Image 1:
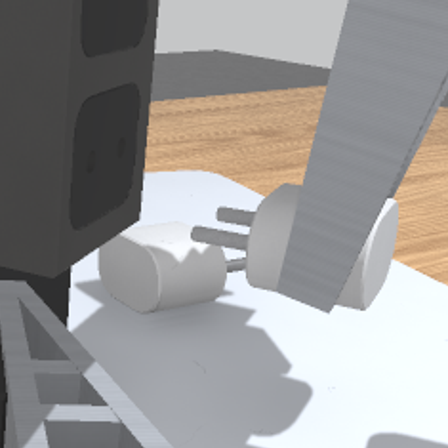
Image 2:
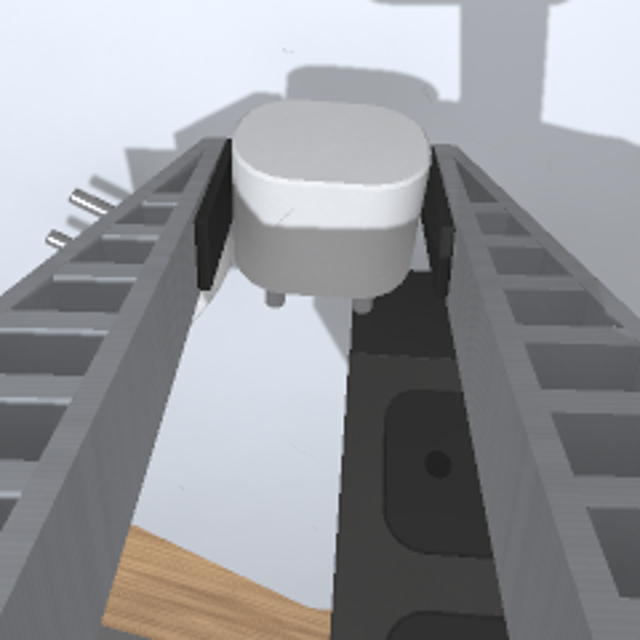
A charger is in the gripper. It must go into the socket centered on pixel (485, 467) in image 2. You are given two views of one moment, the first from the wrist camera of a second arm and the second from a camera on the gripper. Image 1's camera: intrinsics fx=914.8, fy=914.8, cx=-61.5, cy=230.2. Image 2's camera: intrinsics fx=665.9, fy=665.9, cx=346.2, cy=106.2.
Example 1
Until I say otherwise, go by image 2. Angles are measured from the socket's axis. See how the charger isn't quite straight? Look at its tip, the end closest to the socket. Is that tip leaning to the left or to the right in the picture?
Left

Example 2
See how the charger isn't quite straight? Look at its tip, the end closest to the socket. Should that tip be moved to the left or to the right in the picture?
Right

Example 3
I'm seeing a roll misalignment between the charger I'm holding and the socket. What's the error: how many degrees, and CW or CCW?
3° CCW

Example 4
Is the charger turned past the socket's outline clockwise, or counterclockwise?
counterclockwise

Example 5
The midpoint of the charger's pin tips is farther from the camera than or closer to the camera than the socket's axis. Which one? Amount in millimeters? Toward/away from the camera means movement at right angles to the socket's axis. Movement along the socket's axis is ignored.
farther, 21 mm

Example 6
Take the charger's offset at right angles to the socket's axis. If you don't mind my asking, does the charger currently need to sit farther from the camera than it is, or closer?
closer

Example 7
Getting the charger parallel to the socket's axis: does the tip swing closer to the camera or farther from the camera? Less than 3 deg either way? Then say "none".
none

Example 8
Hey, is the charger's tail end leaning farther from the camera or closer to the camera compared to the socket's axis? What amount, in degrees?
closer, 1 deg

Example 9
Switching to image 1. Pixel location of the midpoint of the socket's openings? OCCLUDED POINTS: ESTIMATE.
(106, 154)

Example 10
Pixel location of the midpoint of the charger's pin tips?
(206, 223)

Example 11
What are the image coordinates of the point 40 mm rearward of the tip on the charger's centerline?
(356, 250)

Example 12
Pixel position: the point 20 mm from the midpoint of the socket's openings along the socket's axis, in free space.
(184, 166)

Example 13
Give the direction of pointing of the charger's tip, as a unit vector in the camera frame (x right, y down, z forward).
[-0.81, -0.18, 0.56]

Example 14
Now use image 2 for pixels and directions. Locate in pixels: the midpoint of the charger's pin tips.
(318, 304)

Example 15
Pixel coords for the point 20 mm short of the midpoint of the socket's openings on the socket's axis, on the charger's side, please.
(500, 409)

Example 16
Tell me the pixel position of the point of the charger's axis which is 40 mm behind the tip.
(330, 164)

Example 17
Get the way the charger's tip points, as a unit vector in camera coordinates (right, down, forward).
[-0.08, 0.82, 0.57]

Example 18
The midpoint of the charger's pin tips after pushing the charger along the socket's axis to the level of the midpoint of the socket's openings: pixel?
(318, 351)

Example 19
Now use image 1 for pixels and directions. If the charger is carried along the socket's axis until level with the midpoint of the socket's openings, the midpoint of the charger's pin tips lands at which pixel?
(149, 212)

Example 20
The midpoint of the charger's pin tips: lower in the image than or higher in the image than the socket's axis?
lower

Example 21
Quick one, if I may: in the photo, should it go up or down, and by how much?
Up, 14 mm
